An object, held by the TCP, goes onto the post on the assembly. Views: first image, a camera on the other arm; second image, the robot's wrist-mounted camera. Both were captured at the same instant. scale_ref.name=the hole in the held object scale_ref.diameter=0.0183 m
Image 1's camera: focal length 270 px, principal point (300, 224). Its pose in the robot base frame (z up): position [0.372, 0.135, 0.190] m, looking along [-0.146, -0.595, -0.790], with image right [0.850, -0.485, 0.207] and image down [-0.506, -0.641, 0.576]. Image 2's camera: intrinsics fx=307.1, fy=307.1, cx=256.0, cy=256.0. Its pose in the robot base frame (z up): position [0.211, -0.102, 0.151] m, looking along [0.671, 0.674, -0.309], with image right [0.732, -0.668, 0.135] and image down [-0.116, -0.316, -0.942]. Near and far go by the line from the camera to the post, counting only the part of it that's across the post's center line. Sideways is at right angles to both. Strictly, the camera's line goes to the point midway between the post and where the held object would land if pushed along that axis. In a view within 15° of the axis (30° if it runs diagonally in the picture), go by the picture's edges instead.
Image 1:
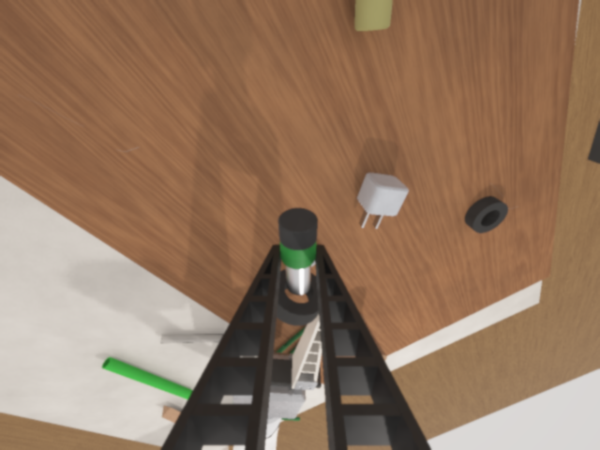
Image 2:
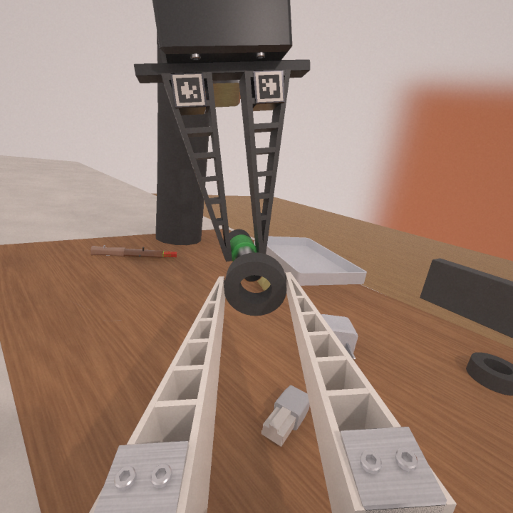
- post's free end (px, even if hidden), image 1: (298, 285)
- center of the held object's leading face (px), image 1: (299, 289)
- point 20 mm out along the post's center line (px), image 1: (298, 304)
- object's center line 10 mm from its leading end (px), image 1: (295, 298)
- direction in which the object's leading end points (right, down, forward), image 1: [0.25, -0.73, -0.63]
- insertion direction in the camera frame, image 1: [0.00, -0.75, -0.66]
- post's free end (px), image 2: (252, 272)
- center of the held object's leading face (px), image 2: (255, 279)
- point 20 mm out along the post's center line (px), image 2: (260, 290)
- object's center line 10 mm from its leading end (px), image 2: (255, 288)
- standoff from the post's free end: 6 mm
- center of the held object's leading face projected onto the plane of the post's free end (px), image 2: (253, 274)
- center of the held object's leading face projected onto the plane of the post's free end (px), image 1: (299, 284)

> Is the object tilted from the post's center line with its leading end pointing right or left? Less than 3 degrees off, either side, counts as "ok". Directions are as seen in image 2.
right

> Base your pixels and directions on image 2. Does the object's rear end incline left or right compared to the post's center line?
left

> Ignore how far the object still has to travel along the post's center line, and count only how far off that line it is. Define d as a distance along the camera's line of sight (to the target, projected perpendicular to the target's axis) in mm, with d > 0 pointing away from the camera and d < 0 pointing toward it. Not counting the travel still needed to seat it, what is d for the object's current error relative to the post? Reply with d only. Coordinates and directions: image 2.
1

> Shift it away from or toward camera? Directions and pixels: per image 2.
Toward
